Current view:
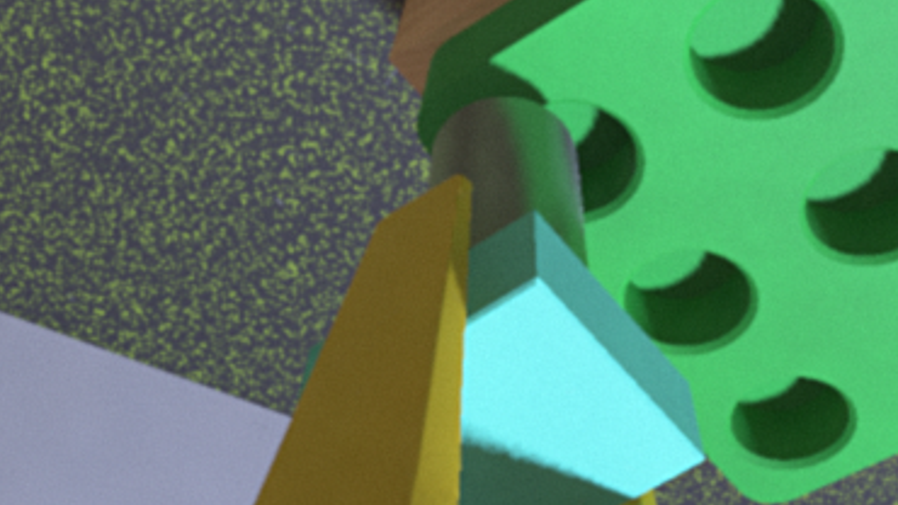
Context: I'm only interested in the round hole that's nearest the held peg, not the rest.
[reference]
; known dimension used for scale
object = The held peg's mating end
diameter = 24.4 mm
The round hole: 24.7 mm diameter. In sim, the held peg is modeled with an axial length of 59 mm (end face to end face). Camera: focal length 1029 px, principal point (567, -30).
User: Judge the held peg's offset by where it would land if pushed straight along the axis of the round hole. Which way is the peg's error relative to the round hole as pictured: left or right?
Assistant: Left
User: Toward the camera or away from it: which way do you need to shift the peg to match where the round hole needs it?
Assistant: Away
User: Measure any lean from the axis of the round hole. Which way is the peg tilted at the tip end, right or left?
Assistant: Left
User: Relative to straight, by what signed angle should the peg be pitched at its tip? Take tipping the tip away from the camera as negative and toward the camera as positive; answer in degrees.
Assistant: +3°
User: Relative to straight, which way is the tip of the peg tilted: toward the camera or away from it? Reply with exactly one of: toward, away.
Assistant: away
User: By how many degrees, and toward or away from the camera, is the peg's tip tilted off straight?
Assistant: 3 degrees, away from the camera.
